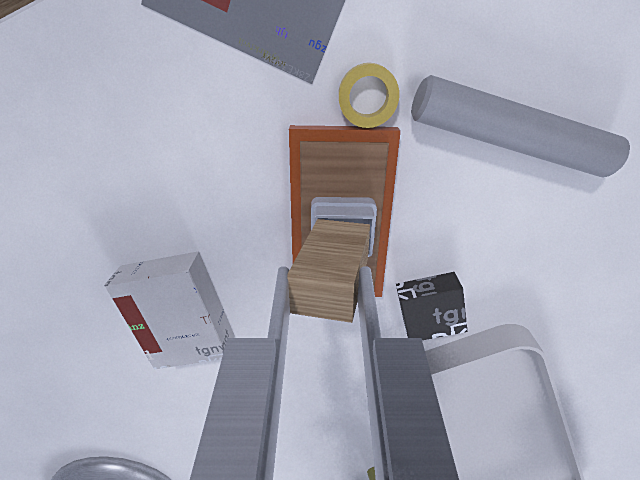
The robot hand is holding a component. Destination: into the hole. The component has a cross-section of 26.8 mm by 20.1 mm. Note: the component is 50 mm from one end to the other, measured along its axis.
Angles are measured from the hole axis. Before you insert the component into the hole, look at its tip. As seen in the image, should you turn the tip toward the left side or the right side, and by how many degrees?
The left side, 13 degrees

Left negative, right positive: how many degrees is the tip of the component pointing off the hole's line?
13°

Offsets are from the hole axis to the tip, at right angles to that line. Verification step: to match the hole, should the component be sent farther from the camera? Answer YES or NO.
YES

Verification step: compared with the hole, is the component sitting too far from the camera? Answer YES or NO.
NO

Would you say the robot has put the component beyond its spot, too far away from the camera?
No
